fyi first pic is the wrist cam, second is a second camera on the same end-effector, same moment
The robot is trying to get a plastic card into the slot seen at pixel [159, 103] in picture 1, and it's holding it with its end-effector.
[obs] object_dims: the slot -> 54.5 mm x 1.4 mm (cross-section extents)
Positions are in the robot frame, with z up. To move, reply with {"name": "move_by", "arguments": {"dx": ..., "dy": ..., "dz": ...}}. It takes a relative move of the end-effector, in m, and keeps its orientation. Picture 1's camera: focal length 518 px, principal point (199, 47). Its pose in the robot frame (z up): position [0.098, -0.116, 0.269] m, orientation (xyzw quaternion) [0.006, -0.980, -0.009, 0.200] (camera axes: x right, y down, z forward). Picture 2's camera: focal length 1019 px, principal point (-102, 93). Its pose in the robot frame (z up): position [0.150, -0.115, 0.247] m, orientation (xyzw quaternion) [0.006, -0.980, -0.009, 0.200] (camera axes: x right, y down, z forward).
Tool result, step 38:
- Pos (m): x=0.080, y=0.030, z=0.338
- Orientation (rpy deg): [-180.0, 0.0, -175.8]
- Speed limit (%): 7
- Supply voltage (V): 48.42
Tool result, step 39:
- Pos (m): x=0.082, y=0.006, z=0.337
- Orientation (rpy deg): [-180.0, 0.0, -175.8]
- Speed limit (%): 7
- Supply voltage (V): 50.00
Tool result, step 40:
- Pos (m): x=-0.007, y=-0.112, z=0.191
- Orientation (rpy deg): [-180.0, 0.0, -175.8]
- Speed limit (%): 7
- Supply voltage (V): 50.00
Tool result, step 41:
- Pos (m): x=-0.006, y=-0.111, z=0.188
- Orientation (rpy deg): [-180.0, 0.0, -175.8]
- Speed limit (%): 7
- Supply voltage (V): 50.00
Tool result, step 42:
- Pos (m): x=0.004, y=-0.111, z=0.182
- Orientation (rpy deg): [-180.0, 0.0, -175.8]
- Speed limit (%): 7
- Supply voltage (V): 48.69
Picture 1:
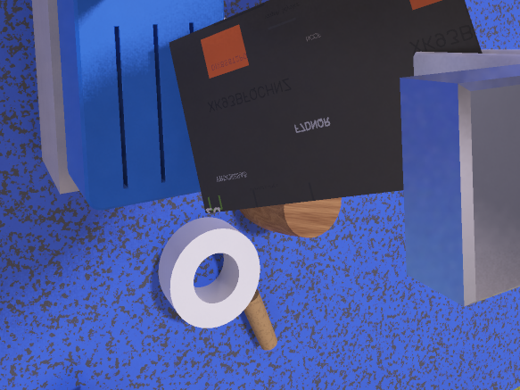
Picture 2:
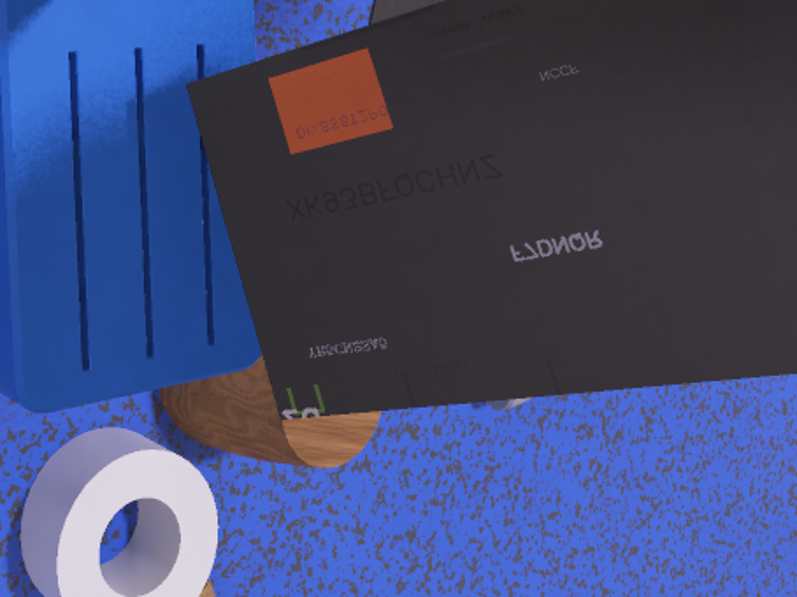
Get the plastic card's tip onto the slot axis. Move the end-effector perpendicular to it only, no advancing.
{"name": "move_by", "arguments": {"dx": 0.003, "dy": -0.005, "dz": 0.000}}

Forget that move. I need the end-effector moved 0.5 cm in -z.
{"name": "move_by", "arguments": {"dx": 0.000, "dy": 0.000, "dz": -0.005}}
